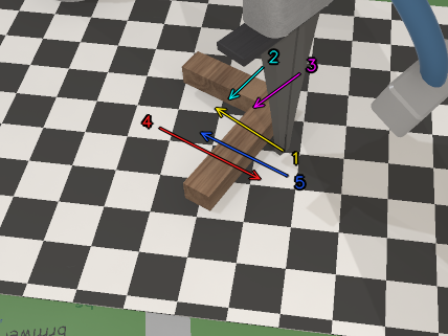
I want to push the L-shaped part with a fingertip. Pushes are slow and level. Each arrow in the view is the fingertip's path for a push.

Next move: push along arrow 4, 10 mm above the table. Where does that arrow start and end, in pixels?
From (159, 128) to (259, 178)

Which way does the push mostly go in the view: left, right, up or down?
right

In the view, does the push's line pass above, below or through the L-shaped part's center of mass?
Below it

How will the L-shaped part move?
It slides, and turns counterclockwise by about 30° (seen from above).
